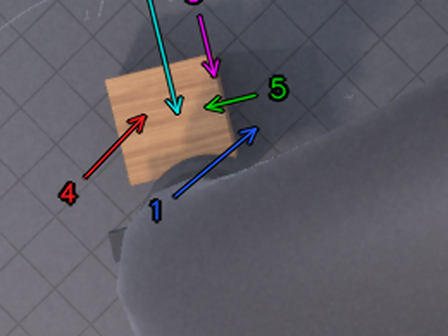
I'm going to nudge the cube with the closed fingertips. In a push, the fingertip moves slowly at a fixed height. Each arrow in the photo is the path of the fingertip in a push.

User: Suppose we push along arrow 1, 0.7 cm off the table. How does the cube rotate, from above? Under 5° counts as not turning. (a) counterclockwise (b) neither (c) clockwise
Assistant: a
